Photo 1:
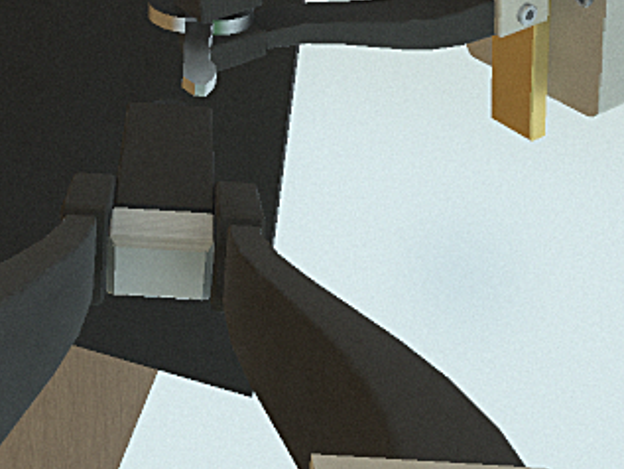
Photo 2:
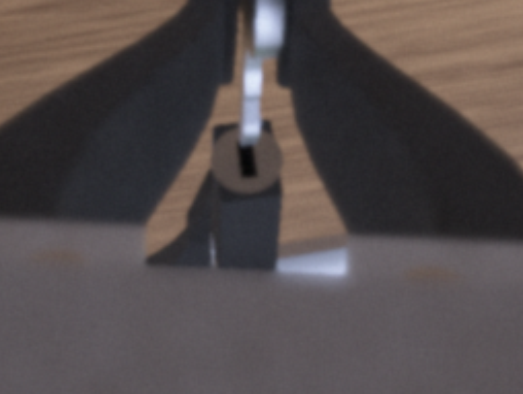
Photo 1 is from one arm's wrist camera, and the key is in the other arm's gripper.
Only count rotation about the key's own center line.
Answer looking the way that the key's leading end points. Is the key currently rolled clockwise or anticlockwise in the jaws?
Anticlockwise
